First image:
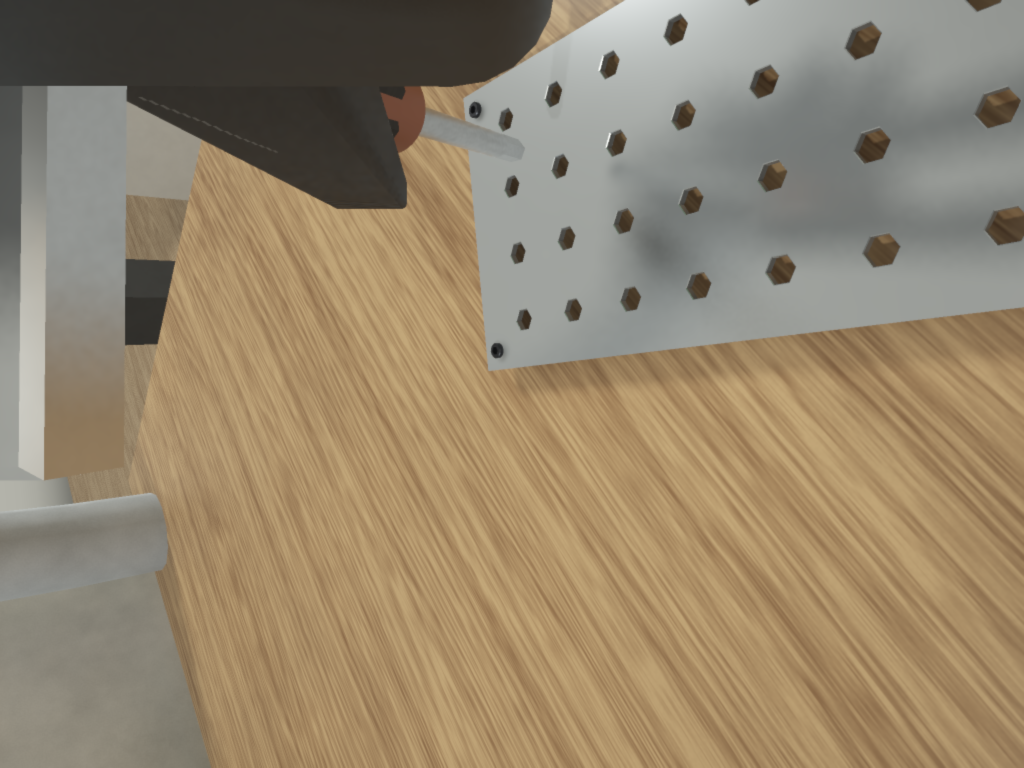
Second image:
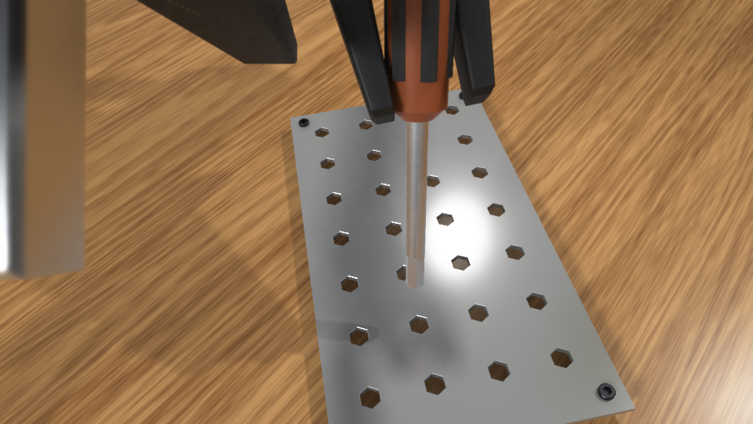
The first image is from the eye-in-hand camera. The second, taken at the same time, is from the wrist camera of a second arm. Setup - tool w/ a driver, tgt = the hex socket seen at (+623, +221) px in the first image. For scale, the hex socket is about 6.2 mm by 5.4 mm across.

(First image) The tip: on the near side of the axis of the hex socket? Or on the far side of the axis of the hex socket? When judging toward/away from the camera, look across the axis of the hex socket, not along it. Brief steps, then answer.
The first image: tip at (515, 151), hex socket at (623, 221)
The second image: tip at (414, 284), hex socket at (460, 262)
Let g be the gap along the axis, d the offset away from the first image's camera, and s the offset downward in the first image
s ≈ -11.8 mm
In the first image it looks 27.4 mm out along the axis: 0.65 g + 0.76 d + 0.04 s = 27.4
In the second image it looks -7.4 mm out along the axis: 0.58 g - 0.81 d - 0.01 s = -7.4
Solving: g = 17.4 mm, d = 21.8 mm
=> far side

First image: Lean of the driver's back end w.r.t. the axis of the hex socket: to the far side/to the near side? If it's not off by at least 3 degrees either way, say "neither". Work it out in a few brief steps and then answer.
If it were straight, the driver would be seen about 50° from end-on
It's seen about 26° from end-on
Its back end leans 50 - 26 = 24° to the near side, so its tip points to the far side
=> near side

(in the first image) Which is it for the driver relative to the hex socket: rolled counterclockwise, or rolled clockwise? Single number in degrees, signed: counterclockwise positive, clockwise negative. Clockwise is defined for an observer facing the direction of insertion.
-2
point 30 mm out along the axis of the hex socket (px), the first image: (528, 209)
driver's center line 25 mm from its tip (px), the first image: (463, 134)
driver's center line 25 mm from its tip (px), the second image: (416, 203)
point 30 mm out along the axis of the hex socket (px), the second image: (466, 201)
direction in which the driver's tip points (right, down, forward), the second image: [0.02, 0.90, 0.44]
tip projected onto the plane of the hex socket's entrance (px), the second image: (415, 316)
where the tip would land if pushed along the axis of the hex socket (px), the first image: (567, 161)

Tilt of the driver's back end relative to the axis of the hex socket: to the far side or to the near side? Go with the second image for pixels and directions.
far side

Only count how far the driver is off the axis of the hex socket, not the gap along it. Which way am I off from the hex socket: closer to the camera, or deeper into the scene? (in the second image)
Closer to the camera.

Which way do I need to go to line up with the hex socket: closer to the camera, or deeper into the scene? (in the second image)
Deeper into the scene.
